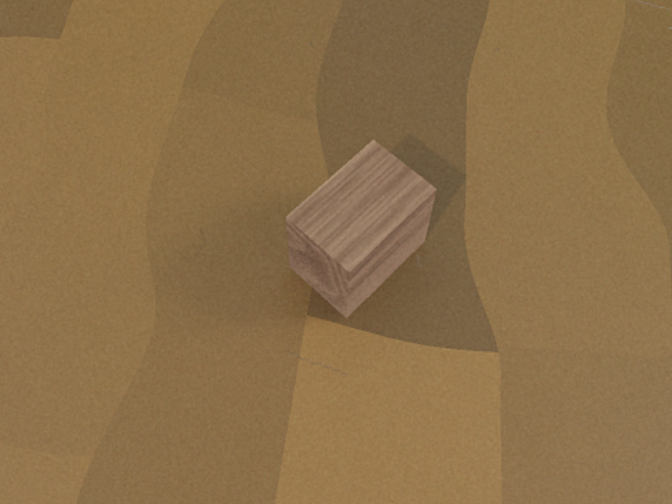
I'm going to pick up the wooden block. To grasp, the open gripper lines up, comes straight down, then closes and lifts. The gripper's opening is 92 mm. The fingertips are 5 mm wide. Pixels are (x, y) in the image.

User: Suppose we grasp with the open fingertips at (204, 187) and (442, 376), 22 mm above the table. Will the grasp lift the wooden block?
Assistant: No.
